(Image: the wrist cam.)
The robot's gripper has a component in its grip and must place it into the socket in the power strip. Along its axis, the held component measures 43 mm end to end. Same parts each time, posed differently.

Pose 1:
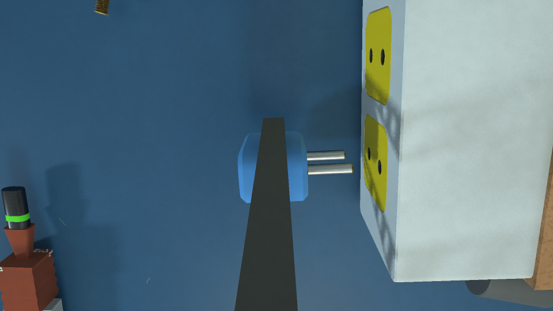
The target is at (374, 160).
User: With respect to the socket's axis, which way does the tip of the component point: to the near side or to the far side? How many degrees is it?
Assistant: 0°
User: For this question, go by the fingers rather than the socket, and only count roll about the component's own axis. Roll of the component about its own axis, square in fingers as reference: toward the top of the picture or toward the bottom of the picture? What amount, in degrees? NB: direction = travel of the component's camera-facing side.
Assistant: Up, 20°
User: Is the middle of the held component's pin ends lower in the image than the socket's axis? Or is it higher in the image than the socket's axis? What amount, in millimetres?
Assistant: 0.0 mm
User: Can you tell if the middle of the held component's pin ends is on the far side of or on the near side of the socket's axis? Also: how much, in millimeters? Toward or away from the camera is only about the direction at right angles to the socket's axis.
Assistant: 0.0 mm
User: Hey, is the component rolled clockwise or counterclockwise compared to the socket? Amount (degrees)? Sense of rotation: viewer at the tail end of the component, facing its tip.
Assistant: 0°
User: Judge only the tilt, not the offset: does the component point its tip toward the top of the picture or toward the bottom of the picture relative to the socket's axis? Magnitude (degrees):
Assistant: 0°

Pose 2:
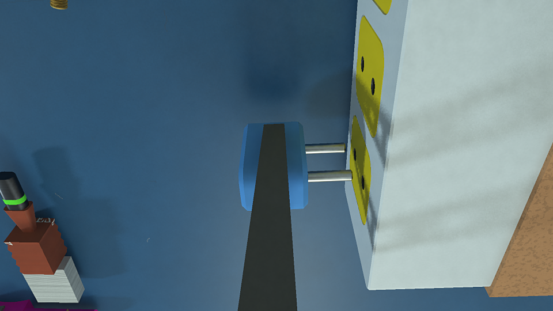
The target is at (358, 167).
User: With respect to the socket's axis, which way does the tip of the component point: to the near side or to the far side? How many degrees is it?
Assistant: 0°
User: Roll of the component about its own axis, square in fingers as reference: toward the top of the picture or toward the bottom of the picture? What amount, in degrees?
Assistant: 0°
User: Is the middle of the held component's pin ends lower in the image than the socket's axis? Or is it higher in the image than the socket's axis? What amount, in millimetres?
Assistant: Higher, 3.1 mm
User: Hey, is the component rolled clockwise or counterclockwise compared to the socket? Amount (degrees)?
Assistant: 0°
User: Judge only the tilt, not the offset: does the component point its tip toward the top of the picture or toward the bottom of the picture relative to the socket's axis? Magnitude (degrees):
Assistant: 0°

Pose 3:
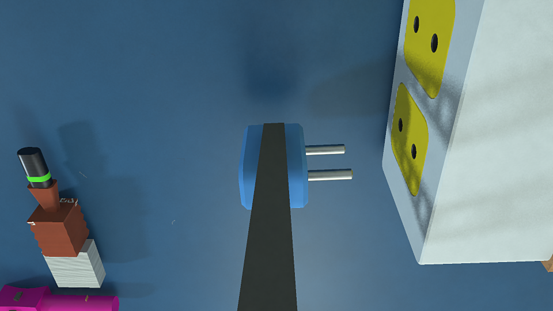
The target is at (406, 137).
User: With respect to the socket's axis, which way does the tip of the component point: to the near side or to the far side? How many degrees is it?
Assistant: 0°
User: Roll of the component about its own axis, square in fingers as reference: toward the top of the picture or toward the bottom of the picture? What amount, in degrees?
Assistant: Up, 4°
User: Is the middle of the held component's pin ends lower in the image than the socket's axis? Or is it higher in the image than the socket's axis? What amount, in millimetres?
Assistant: Lower, 8.3 mm
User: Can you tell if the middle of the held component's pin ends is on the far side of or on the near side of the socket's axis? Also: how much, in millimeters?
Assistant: Far side, 5.6 mm
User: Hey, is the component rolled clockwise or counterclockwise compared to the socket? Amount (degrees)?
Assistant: Counterclockwise, 4°
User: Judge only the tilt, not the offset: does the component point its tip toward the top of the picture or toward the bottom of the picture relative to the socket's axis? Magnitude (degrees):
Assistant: 0°

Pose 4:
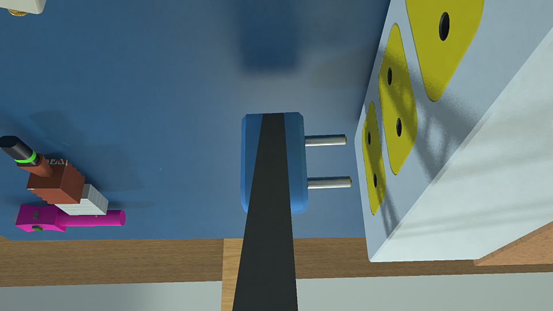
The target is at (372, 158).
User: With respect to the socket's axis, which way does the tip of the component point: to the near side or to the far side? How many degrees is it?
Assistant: Far side, 1°
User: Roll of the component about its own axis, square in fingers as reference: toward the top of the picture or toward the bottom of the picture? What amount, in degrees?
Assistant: Down, 28°
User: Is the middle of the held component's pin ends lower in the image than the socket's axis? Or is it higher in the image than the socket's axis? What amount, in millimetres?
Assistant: Lower, 0.1 mm
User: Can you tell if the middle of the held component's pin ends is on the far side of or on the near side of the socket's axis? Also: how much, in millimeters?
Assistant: Near side, 0.1 mm
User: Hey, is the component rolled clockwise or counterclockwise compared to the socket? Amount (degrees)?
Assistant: 0°
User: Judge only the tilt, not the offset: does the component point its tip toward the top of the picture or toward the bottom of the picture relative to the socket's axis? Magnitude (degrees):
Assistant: 0°

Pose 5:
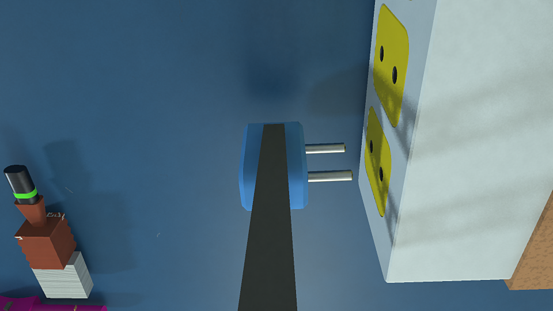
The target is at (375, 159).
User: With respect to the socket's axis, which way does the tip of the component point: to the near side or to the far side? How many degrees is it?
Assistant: 0°
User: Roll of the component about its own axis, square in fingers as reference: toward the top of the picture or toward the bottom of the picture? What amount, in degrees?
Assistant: 0°
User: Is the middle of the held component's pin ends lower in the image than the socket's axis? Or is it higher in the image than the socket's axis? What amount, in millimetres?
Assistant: 0.0 mm
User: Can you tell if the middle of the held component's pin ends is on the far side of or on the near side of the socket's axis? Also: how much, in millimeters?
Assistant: 0.0 mm
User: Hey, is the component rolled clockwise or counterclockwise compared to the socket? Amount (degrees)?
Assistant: 0°
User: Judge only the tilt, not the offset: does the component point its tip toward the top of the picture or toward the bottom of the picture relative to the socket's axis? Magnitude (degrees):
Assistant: 0°

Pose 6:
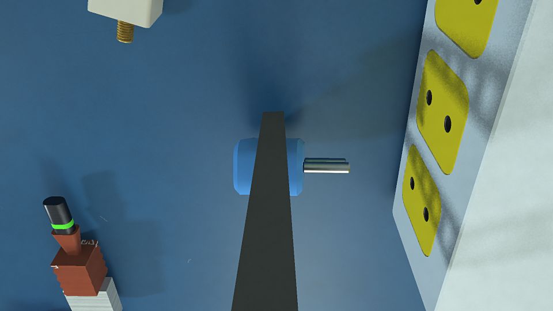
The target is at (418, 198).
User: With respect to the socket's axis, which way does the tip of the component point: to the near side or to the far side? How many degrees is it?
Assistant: Near side, 4°
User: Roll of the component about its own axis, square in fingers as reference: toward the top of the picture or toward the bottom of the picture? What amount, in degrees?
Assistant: Up, 31°
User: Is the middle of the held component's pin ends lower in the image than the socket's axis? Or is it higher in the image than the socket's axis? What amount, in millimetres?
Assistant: Higher, 14.2 mm
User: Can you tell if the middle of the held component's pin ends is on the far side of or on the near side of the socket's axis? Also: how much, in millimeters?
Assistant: Near side, 5.1 mm
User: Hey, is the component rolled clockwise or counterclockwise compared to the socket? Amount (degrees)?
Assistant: Counterclockwise, 31°
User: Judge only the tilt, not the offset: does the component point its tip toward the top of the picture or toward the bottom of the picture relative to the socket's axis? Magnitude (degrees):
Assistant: Down, 3°

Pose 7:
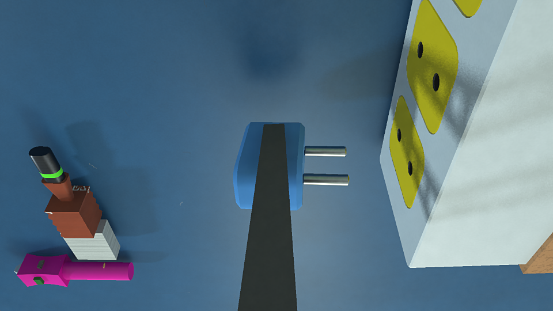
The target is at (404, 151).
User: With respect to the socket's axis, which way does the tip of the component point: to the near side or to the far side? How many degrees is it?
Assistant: Near side, 4°
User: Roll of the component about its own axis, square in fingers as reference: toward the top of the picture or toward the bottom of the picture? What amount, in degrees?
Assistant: 0°
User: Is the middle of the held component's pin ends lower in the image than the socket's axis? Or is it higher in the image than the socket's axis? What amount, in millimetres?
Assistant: Lower, 4.8 mm
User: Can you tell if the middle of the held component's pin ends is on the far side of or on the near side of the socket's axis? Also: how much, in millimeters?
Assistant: Near side, 3.7 mm
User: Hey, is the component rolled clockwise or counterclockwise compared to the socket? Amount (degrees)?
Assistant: Counterclockwise, 11°
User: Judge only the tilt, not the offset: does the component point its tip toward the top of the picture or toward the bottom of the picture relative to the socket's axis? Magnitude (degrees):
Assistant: Down, 3°

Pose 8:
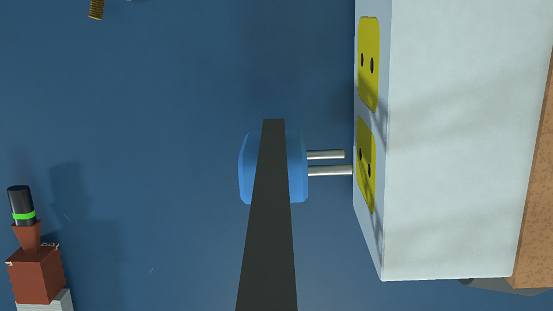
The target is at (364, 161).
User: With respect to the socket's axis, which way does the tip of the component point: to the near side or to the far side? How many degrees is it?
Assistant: Far side, 1°
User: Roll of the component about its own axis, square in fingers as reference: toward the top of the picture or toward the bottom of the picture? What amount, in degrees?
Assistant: Up, 17°
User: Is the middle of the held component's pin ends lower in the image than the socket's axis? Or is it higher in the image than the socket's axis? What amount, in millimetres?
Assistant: Higher, 0.6 mm
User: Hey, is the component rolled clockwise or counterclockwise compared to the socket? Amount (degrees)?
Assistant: Counterclockwise, 1°
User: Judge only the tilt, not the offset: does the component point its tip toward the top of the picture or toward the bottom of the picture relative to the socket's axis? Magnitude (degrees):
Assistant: 0°
